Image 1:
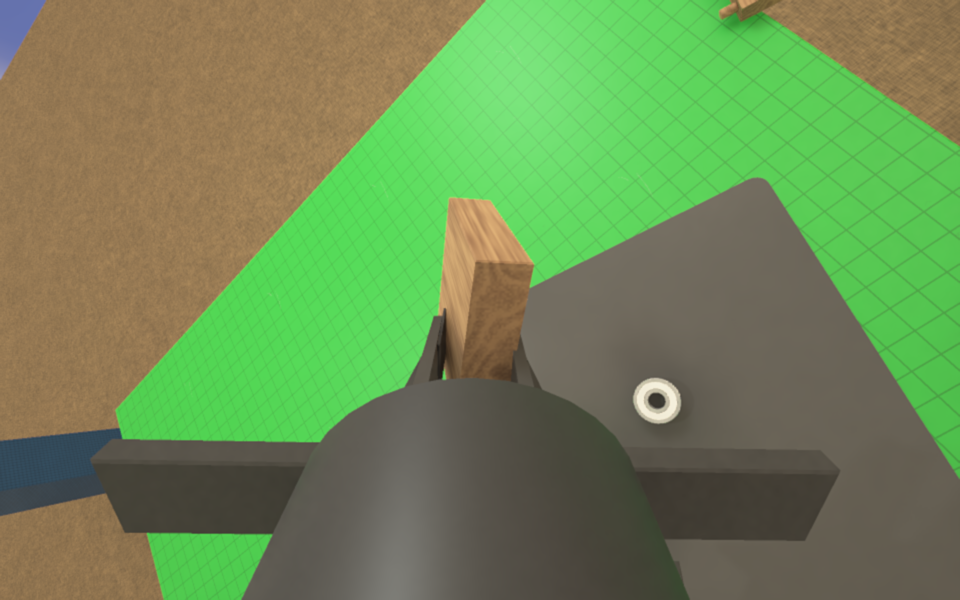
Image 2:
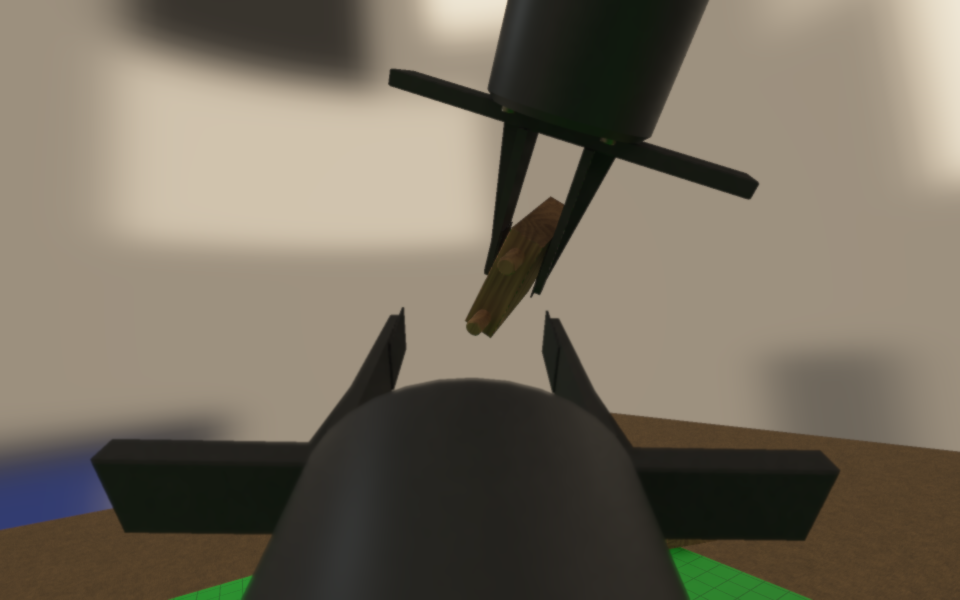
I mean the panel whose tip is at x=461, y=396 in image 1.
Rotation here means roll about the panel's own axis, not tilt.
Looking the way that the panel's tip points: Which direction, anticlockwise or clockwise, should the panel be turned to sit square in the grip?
clockwise
